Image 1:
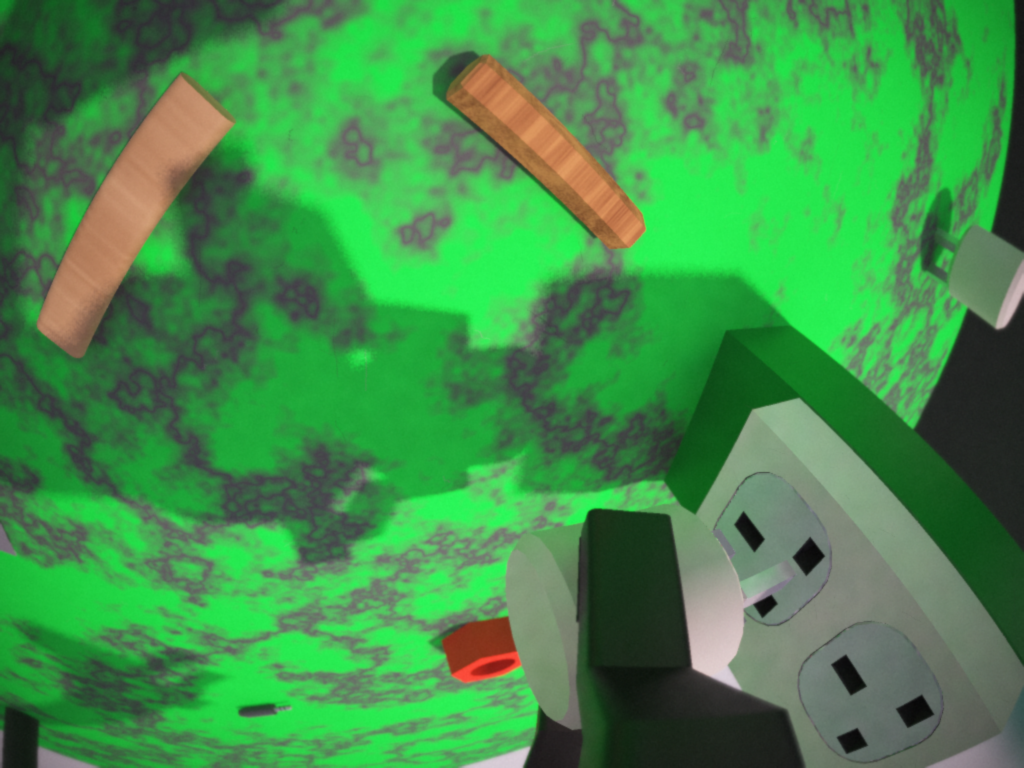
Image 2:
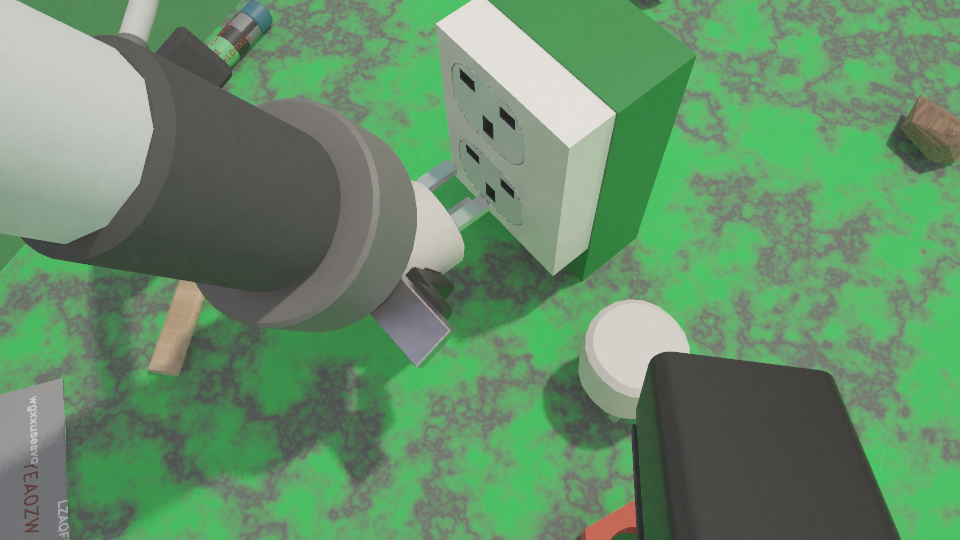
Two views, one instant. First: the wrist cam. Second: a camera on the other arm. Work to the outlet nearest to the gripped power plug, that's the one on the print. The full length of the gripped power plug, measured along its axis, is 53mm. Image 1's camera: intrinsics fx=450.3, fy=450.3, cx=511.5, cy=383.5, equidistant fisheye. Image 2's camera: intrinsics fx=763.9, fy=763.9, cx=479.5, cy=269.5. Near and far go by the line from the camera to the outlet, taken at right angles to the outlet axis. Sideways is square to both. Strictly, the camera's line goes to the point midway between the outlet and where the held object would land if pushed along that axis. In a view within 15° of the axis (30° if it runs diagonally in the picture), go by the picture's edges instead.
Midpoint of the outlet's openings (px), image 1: (764, 553)
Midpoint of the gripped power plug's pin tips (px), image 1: (740, 568)
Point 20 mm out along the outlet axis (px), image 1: (708, 580)
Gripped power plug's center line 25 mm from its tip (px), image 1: (657, 600)
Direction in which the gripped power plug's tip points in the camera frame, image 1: [0.95, -0.07, 0.30]
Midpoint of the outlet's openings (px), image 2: (490, 183)
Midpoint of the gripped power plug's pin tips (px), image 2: (470, 195)
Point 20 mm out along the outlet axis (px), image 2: (453, 210)
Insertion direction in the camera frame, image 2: [0.77, -0.59, 0.25]
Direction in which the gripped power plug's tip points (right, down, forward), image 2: [0.79, -0.58, 0.21]
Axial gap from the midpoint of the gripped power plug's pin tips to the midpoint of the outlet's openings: 10.1 mm
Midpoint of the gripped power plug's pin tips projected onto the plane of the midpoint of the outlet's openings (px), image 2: (489, 181)
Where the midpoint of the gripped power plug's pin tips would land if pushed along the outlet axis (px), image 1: (767, 554)

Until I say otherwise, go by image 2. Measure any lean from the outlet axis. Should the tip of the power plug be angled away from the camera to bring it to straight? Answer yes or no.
yes

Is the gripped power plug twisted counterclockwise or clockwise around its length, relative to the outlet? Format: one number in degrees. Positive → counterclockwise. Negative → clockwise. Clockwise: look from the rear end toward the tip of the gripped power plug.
0

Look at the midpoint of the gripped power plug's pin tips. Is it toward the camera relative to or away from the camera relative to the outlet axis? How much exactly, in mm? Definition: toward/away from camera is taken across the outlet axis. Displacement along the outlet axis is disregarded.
0.5 mm toward
